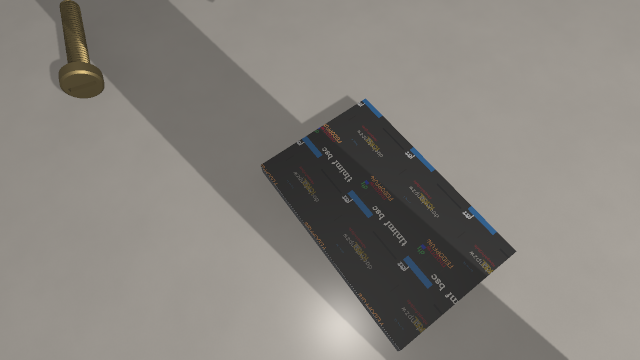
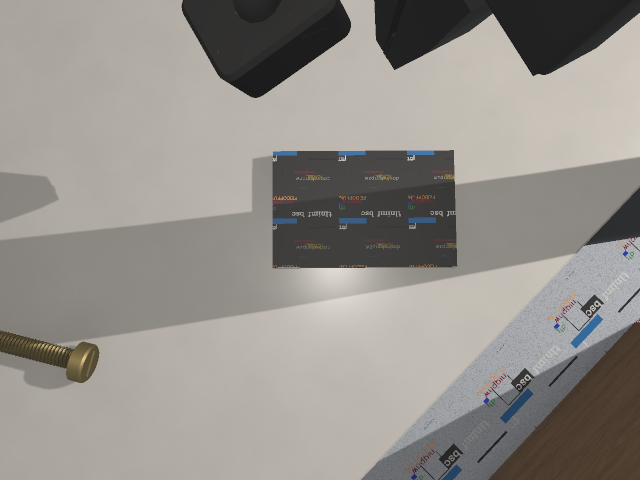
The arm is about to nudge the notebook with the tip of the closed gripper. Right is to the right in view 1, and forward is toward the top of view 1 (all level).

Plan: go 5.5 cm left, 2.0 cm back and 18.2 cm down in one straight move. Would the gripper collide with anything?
Yes
